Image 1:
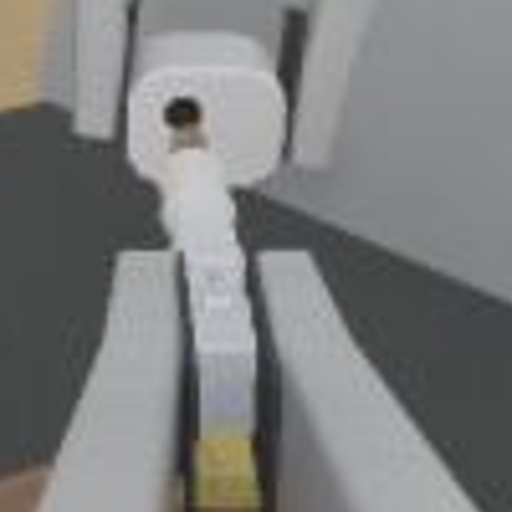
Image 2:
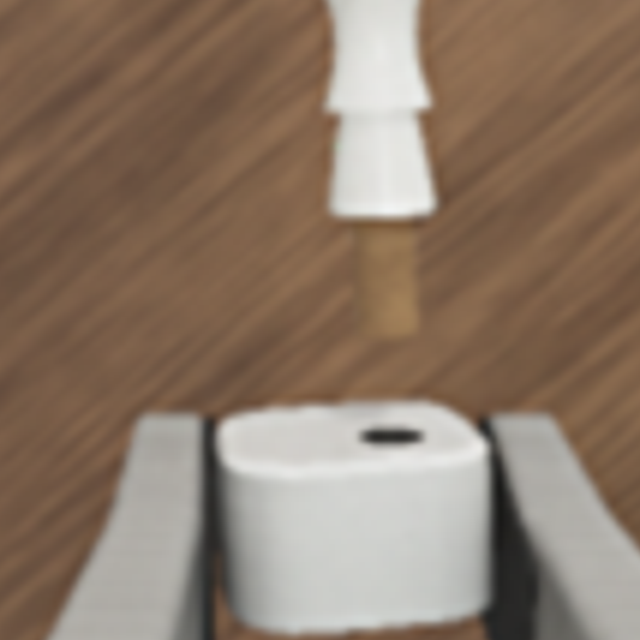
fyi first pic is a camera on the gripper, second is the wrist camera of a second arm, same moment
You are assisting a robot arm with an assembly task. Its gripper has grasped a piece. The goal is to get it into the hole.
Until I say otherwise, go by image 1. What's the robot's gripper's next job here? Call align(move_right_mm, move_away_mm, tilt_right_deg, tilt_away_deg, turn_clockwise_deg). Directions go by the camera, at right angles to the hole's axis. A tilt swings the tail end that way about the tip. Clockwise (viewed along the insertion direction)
align(0.0, -0.1, 0, 0, 0)
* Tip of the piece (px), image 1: [187, 143]
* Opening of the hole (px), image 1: [183, 114]
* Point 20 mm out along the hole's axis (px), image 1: [191, 168]
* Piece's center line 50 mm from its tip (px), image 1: [213, 319]
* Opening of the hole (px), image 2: [391, 436]
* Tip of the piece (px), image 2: [386, 331]
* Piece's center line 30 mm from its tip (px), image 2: [375, 42]
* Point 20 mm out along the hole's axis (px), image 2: [383, 244]
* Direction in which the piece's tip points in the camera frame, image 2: [0.04, 1.00, 0.00]
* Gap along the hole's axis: 10.9 mm
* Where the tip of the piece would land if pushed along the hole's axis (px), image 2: [390, 436]
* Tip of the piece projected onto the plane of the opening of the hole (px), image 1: [183, 114]
